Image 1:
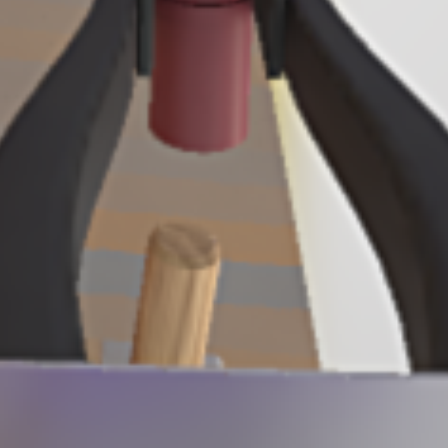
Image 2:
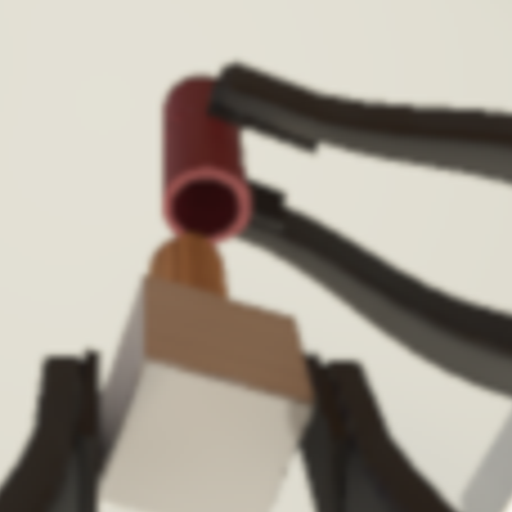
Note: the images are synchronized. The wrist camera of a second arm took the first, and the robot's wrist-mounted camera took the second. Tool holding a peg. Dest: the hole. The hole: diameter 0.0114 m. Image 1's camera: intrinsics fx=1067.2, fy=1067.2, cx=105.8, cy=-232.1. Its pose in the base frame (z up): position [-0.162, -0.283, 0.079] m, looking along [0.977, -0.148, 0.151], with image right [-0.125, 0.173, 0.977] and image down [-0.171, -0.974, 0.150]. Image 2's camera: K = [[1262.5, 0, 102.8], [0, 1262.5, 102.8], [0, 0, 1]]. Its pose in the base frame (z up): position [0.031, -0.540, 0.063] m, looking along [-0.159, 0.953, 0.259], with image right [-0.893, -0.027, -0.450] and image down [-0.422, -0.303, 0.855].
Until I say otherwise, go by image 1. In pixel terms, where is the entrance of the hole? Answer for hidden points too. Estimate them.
[198, 126]
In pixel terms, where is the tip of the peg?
[185, 239]
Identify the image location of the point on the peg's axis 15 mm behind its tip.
[171, 326]
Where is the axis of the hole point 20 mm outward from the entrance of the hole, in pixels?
[194, 253]
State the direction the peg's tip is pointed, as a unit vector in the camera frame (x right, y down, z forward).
[0.13, -0.97, -0.19]
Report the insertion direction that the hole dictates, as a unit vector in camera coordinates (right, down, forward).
[0.01, -0.99, -0.17]
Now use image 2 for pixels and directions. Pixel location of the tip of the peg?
[186, 265]
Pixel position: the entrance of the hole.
[205, 208]
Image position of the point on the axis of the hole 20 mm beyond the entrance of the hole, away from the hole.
[209, 278]
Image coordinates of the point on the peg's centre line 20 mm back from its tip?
[192, 335]
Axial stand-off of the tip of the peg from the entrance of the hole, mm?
20.3 mm
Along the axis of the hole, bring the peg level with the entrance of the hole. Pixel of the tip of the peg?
[185, 195]
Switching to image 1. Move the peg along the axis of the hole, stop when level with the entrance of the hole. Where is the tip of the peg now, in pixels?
[188, 113]
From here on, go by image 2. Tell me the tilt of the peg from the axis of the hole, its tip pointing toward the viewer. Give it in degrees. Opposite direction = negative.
-7
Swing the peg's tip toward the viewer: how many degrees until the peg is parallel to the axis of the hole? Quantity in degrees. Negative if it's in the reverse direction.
7
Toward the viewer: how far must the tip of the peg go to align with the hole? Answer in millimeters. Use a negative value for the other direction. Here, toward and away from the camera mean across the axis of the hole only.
-2.5
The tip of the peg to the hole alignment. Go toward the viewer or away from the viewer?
away
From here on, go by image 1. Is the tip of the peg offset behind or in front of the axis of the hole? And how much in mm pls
3.8 mm behind
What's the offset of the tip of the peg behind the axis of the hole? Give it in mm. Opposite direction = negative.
3.8
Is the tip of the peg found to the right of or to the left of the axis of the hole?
left
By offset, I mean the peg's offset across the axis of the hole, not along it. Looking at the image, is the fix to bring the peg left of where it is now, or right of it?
The fix is to bring it right.
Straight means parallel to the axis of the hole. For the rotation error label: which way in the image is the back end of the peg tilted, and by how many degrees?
Left, 7°
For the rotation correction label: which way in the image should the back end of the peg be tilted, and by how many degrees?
Right, 7°
